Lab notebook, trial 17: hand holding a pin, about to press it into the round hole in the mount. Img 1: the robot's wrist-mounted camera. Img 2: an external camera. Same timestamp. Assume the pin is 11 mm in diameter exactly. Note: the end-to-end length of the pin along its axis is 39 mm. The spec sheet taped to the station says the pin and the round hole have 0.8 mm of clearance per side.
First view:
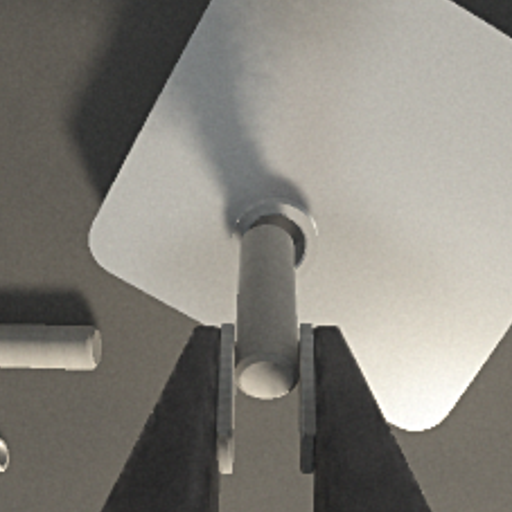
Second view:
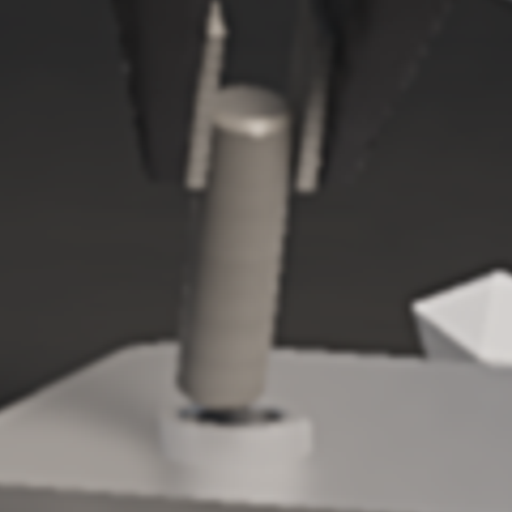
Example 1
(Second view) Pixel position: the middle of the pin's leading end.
(219,392)
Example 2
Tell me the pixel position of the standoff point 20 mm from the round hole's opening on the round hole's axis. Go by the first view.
(270,276)
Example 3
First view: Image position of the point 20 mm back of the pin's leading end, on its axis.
(266,306)
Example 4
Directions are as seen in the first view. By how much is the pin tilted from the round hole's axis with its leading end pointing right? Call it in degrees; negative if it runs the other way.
-6
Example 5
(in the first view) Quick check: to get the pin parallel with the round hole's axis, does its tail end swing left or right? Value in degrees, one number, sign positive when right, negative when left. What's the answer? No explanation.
-6
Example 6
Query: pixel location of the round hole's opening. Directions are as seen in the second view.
(233,414)
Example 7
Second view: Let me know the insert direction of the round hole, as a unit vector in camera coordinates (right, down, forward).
[-0.01, 0.96, 0.27]
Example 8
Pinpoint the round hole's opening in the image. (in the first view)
(274,245)
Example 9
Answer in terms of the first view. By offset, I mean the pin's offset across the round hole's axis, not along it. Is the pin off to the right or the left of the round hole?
It's off to the left.
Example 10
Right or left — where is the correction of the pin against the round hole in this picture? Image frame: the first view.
Right
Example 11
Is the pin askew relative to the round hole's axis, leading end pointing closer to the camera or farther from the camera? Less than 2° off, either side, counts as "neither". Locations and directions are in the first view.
Closer
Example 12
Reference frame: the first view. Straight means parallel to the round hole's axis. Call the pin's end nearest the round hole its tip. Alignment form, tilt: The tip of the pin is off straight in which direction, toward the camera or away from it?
The tip is off straight by 18° toward the camera.
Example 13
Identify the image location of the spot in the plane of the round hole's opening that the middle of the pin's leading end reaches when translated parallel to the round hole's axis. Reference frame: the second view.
(219,413)
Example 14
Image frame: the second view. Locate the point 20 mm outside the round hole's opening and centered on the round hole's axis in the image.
(232,251)
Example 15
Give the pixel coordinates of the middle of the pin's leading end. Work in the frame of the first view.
(266,244)
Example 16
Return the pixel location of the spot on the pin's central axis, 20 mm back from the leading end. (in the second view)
(234,247)
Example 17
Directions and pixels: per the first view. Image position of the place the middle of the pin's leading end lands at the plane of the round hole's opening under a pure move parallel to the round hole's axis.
(267,240)
